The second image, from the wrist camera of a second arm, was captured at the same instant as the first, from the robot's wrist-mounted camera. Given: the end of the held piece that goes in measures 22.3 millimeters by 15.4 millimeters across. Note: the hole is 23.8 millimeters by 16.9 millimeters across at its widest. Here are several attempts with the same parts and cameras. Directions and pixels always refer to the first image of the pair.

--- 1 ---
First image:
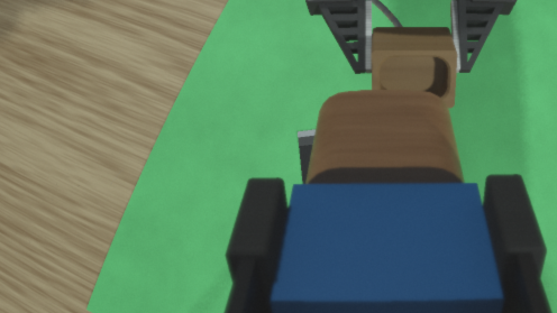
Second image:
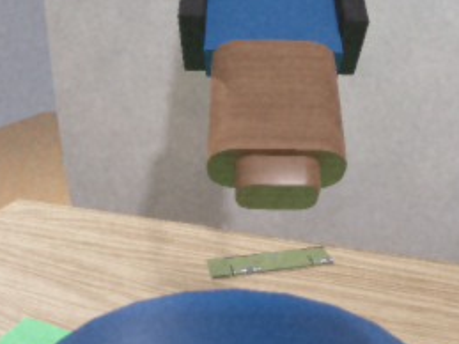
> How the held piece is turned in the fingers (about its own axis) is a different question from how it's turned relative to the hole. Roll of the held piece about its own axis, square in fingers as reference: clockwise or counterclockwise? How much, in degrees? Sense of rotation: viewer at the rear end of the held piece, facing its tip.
0.6° clockwise
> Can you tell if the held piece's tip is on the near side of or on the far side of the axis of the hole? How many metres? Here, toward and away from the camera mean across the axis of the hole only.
0.004 m to the near side
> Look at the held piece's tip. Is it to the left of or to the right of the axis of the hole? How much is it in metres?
0.010 m left
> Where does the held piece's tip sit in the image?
(384, 111)
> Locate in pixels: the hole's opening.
(414, 80)
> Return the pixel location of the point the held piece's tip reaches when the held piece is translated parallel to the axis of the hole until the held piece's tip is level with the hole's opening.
(383, 70)

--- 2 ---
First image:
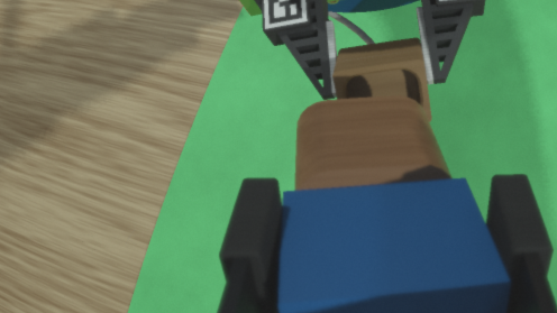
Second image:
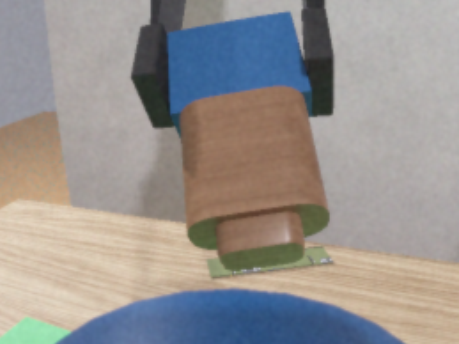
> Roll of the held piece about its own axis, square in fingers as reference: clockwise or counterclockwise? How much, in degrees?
0.1° clockwise
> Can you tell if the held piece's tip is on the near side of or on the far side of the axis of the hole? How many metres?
0.002 m to the far side
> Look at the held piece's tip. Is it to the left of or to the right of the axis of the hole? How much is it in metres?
0.007 m left
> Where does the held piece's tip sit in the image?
(360, 119)
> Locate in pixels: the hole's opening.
(382, 97)
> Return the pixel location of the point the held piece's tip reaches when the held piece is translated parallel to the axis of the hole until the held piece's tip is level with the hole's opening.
(362, 100)

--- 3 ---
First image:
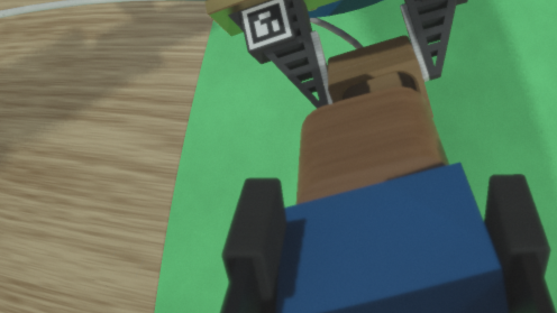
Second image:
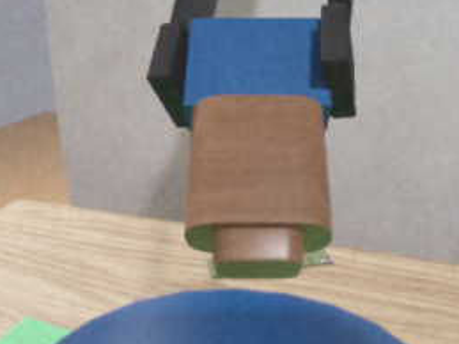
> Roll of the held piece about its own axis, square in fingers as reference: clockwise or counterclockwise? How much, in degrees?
13.2° counterclockwise
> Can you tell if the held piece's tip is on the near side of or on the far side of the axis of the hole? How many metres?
0.001 m to the near side
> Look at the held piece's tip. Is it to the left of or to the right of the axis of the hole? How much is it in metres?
0.006 m left
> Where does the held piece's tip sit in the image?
(364, 117)
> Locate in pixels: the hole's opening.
(381, 102)
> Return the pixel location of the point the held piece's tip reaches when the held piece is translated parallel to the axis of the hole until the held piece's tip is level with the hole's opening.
(362, 102)

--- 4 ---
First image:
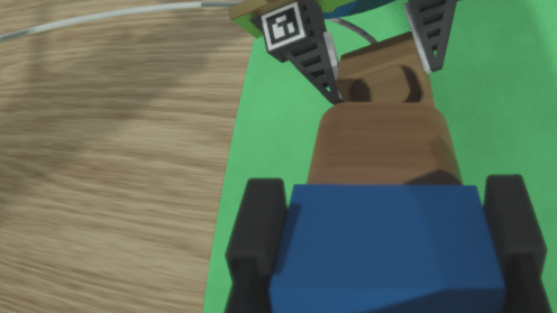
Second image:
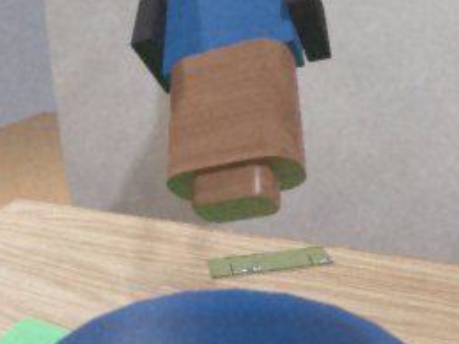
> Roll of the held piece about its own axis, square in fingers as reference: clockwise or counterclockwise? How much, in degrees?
1.7° clockwise
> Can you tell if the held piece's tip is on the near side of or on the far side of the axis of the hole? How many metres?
0.002 m to the near side
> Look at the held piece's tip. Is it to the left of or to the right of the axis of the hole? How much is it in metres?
0.001 m left
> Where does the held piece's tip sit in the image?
(383, 125)
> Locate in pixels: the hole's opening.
(385, 94)
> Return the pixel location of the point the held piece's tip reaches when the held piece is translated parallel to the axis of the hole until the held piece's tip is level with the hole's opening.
(383, 88)

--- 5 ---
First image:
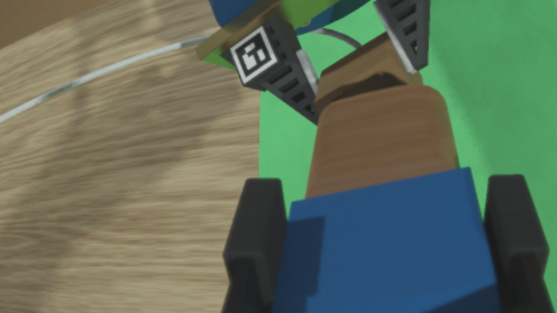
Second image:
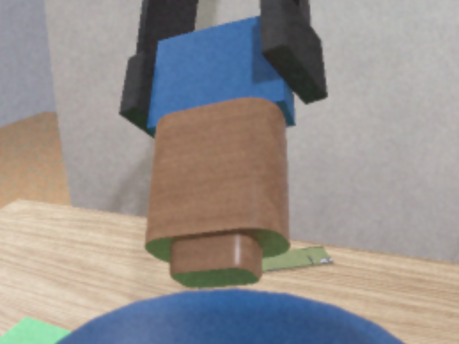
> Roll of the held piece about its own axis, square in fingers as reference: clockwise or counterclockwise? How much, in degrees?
12.7° counterclockwise
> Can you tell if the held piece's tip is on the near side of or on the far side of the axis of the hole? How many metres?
0.003 m to the near side
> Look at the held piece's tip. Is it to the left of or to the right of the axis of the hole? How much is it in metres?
0.004 m right
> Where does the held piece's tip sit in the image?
(383, 111)
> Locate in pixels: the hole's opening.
(370, 106)
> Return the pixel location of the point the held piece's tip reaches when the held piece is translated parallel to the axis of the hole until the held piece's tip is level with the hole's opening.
(383, 98)
